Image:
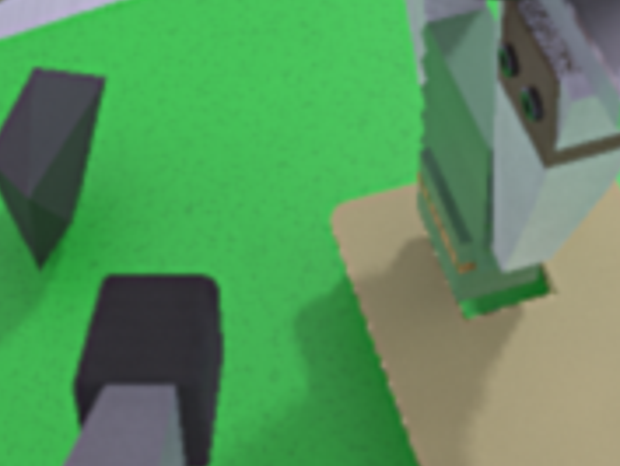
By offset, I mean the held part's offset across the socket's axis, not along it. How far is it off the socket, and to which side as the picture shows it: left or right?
2 mm to the left
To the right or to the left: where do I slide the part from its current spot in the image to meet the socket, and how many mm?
To the right, 2 mm
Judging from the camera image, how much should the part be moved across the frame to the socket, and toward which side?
2 mm toward the right
